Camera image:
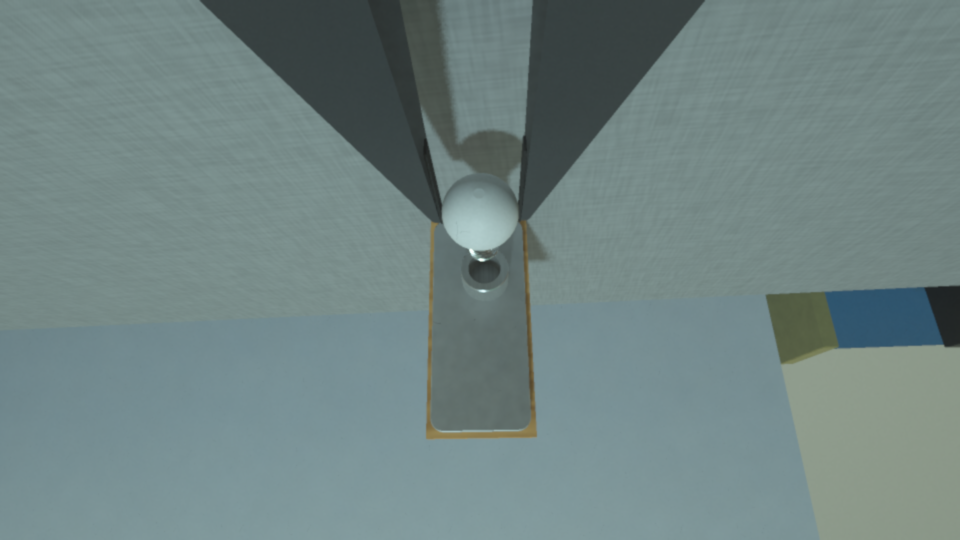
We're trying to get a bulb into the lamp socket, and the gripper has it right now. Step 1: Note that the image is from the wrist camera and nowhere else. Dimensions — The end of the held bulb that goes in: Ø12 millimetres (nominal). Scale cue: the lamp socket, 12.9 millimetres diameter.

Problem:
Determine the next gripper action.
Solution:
It's lined up and straight, so push it straight in.
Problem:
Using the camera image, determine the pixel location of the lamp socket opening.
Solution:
(484, 268)
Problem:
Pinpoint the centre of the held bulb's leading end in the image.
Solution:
(482, 245)
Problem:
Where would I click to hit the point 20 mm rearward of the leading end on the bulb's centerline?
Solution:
(480, 221)
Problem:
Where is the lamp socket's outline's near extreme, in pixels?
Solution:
(485, 283)
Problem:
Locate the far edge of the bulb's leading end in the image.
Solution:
(481, 231)
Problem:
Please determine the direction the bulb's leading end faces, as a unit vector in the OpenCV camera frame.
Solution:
[0.03, 0.35, 0.94]
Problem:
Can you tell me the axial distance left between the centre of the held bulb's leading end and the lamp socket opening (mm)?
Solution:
22.4
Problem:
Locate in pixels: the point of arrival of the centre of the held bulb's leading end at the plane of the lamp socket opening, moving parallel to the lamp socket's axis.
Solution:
(484, 268)
